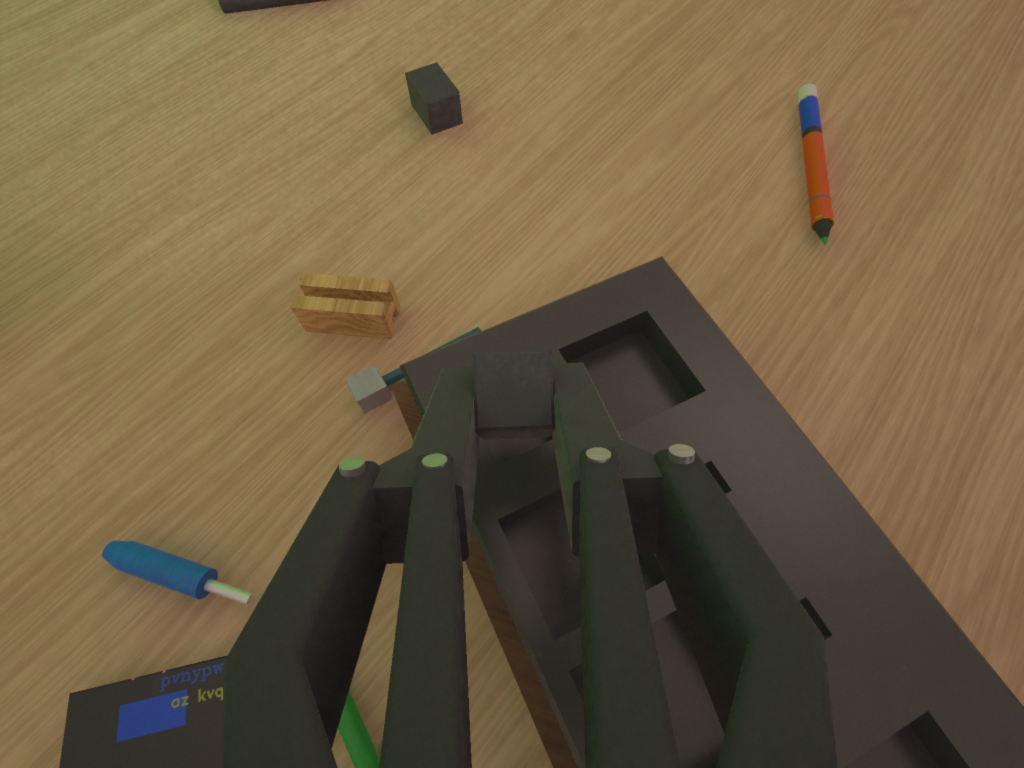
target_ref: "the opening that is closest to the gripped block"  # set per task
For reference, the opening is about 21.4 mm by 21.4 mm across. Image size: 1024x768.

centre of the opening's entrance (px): (513, 422)
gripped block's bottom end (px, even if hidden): (515, 406)
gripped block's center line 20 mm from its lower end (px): (514, 396)
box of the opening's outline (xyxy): [470, 383, 558, 464]
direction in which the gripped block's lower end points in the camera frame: [0.02, 0.17, 0.99]

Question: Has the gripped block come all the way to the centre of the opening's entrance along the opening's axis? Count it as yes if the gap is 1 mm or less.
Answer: no
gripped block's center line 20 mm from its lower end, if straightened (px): (513, 374)
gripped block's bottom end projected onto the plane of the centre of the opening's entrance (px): (516, 427)
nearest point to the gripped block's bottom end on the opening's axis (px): (512, 401)

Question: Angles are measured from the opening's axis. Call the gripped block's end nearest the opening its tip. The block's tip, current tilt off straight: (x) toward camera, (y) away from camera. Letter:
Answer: y

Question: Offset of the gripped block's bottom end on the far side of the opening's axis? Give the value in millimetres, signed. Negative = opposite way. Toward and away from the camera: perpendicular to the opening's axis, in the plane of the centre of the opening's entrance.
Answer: -1.5

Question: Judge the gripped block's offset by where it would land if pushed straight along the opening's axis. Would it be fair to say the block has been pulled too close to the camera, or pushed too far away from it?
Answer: pulled

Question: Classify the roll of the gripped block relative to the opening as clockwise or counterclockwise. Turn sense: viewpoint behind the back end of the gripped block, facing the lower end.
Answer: clockwise
